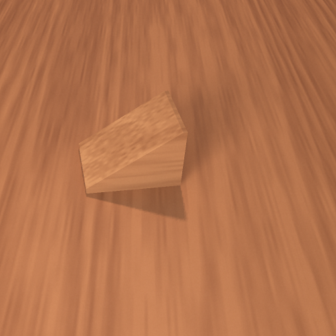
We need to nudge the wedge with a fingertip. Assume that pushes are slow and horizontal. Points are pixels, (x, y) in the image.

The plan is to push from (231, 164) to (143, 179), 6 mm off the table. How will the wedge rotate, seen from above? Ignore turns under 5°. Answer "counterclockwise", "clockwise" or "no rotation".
clockwise

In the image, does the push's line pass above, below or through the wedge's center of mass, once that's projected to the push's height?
Below it

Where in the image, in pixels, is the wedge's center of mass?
(140, 147)

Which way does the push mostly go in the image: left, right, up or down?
left
